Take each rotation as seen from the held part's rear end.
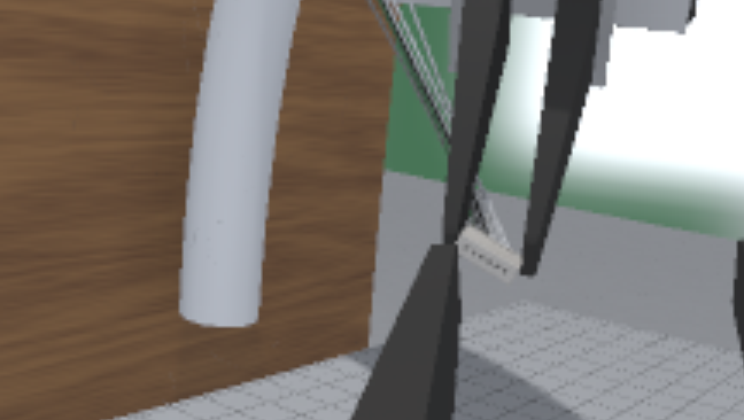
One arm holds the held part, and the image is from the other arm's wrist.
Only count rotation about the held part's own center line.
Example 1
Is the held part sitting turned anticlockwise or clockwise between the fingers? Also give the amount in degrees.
24.8 degrees anticlockwise
